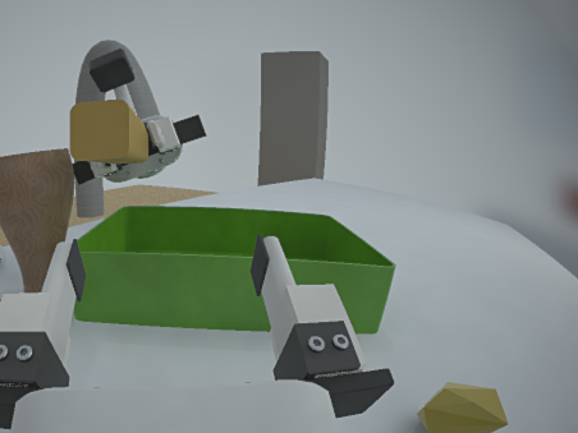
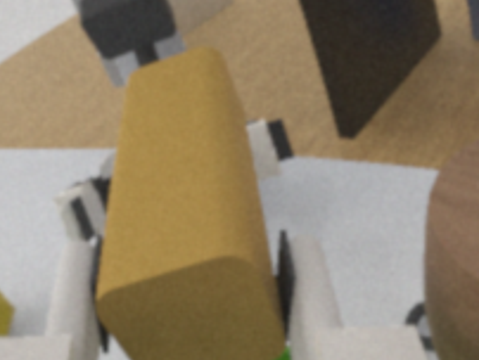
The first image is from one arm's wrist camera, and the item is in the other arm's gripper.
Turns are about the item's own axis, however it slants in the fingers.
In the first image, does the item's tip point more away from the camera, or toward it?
toward

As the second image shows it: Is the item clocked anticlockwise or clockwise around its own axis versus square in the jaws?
anticlockwise

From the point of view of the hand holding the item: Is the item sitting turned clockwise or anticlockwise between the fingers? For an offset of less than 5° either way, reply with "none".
anticlockwise

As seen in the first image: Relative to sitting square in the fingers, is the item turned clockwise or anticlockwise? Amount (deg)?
20° clockwise
